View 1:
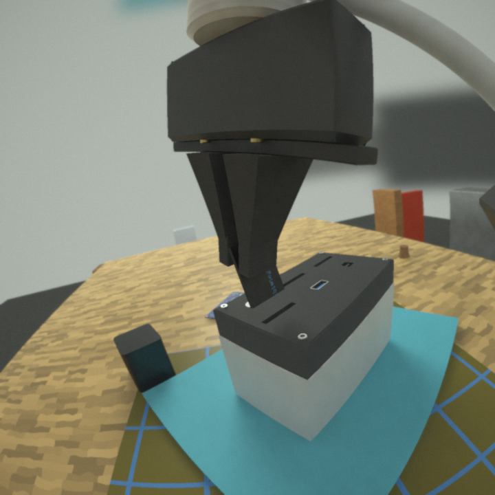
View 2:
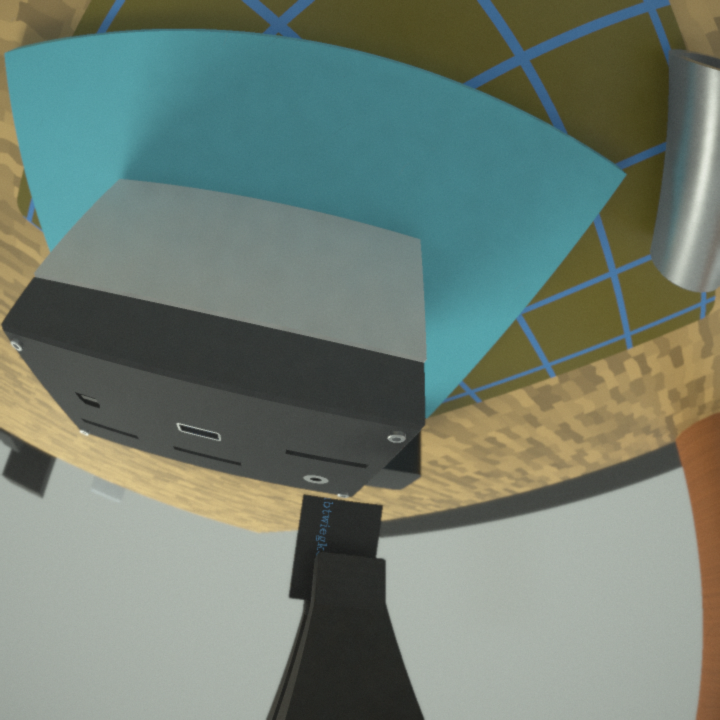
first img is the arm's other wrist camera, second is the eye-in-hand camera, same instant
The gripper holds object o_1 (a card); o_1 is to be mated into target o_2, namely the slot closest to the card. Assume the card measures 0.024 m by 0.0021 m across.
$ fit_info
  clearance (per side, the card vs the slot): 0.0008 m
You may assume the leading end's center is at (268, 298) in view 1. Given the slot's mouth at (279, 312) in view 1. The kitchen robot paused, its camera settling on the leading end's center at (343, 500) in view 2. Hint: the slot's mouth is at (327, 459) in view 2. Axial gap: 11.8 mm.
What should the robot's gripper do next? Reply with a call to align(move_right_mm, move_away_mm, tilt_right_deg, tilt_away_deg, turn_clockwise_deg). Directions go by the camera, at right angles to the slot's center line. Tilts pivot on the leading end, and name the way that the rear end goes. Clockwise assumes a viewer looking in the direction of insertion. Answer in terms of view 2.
align(-6.2, -1.2, 2, -15, 0)
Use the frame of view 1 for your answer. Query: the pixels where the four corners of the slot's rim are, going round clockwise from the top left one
(261, 322), (291, 302), (296, 303), (266, 324)
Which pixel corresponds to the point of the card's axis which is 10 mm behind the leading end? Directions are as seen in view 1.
(262, 280)
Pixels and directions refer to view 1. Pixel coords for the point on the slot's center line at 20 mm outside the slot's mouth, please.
(274, 279)
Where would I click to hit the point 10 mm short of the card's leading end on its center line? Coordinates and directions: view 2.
(339, 532)
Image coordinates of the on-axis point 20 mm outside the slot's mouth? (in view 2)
(319, 523)
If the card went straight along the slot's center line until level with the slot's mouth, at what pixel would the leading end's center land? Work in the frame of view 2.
(347, 463)
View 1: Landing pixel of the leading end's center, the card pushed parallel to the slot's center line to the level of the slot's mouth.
(271, 317)
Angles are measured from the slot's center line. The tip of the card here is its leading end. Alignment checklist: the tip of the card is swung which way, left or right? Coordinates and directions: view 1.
right
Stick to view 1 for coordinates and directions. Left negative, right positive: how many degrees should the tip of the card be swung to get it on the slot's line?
-11°
